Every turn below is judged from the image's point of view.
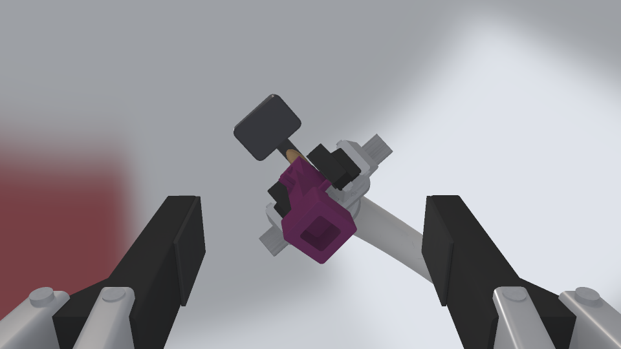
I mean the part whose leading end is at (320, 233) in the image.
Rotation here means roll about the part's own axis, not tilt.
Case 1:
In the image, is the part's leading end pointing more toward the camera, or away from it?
toward
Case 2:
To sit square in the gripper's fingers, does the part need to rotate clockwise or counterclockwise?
clockwise
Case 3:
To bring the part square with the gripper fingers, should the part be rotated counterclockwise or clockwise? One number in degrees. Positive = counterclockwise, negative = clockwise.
-10
